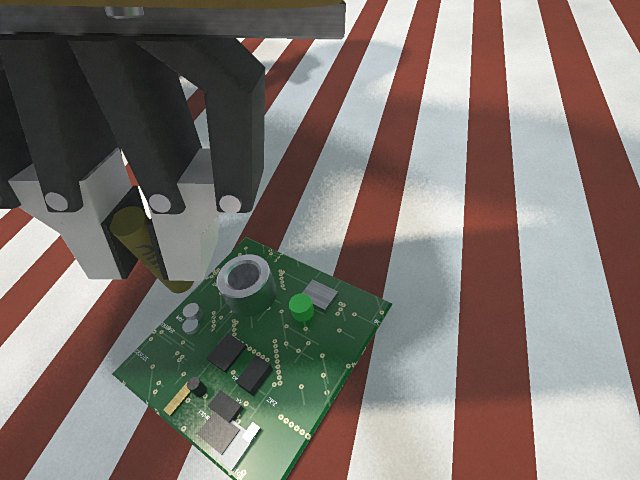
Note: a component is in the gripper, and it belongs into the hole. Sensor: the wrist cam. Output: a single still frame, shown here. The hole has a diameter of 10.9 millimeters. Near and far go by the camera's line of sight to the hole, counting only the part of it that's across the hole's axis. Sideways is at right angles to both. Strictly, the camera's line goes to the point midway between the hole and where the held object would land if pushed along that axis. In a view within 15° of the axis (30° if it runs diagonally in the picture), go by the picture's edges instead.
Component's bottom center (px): (180,280)
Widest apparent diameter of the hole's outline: 33 px
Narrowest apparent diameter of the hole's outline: 24 px
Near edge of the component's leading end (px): (186,290)
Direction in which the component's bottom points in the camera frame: [0.08, 0.52, 0.85]
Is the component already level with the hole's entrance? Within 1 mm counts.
No
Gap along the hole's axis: 7.1 mm
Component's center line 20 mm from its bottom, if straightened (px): (151,237)
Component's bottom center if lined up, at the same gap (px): (236,261)
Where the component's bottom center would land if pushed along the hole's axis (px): (189,293)
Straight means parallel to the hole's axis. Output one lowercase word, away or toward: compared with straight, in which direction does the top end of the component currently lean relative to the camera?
toward
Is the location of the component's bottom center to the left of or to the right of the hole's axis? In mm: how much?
17.5 mm left
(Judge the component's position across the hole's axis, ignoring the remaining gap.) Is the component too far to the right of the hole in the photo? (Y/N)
N
